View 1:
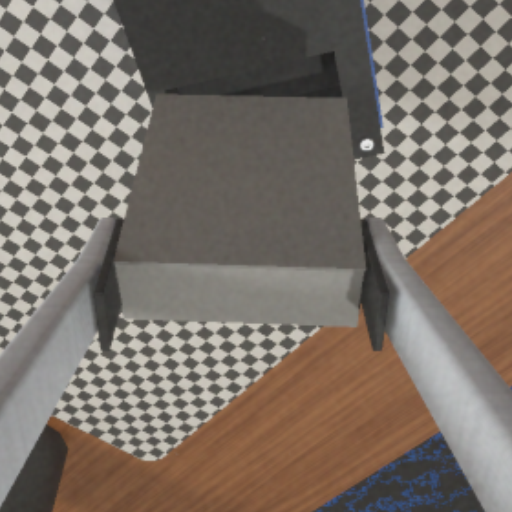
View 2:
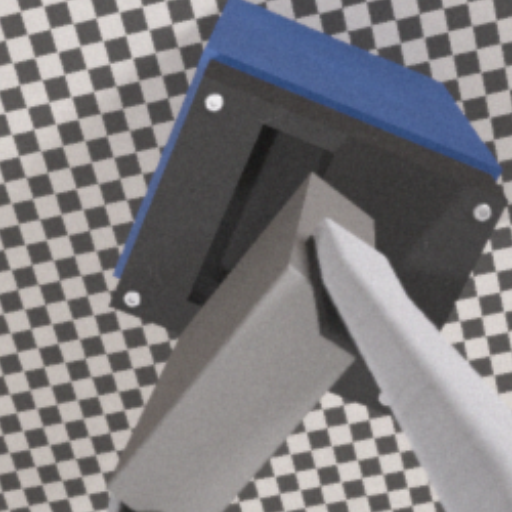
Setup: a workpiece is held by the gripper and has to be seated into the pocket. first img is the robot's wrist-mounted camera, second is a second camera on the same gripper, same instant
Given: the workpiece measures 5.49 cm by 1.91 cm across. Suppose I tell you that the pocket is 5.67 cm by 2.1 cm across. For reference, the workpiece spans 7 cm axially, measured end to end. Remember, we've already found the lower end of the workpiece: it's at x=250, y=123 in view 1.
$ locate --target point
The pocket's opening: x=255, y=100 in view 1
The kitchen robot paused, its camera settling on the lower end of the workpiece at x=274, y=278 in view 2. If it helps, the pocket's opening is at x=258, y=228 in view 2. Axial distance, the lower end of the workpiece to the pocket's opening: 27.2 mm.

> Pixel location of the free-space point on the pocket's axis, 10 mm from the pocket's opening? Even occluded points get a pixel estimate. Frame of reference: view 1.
x=255, y=113
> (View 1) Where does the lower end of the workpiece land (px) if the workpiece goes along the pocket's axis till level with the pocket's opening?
x=251, y=85
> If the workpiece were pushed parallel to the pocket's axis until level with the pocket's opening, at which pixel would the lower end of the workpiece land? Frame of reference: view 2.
x=276, y=236
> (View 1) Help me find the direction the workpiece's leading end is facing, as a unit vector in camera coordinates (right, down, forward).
[0.05, -0.68, 0.73]
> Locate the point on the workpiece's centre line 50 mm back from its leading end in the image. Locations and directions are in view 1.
x=243, y=237
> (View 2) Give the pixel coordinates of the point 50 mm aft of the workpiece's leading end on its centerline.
x=250, y=365
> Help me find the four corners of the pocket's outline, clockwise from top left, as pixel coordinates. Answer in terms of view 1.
x=164, y=90, x=334, y=51, x=345, y=109, x=183, y=144
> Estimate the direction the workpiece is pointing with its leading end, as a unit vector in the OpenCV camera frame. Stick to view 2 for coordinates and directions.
[0.11, -0.17, 0.98]
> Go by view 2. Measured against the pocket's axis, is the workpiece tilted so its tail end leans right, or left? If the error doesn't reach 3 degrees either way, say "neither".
Left
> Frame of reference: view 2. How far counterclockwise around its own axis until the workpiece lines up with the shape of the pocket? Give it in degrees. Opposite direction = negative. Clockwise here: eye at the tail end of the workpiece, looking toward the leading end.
14
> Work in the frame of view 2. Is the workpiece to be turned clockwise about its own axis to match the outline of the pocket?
No
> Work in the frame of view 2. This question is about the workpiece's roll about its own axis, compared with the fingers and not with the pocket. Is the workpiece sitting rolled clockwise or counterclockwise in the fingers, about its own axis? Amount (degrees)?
0 degrees
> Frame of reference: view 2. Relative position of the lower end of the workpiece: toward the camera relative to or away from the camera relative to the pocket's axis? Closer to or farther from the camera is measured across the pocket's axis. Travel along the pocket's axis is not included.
Away
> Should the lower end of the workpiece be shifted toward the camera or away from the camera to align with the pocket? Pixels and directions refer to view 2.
Toward
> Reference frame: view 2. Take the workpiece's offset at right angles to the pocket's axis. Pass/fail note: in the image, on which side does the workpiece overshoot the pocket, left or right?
Right
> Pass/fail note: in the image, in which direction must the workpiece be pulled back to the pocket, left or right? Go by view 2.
Left
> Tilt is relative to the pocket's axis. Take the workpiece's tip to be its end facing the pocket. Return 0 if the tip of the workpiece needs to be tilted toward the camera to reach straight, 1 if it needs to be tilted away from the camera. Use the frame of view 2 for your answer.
0
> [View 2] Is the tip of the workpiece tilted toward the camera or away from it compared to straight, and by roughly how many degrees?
Away from the camera, 5°
